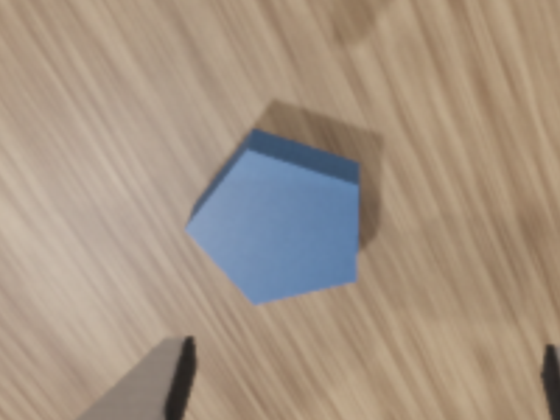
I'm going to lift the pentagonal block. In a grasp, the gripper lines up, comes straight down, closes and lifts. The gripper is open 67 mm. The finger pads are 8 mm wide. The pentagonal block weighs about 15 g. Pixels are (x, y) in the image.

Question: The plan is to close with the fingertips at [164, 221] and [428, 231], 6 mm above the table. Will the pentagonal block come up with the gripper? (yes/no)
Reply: yes
